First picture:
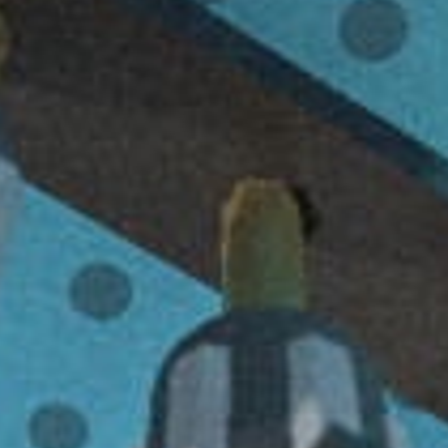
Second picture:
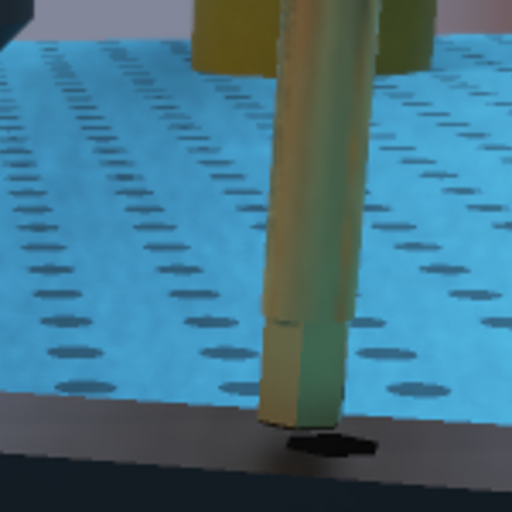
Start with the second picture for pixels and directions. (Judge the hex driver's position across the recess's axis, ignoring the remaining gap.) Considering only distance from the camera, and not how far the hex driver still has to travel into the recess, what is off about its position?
It is too far from the camera
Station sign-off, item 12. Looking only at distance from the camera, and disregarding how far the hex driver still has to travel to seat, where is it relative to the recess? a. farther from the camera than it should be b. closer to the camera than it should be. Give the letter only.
a
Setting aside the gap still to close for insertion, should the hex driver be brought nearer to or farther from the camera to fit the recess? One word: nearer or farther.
nearer
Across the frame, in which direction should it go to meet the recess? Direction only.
right
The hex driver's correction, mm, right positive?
2.9 mm
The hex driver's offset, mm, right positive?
-2.9 mm
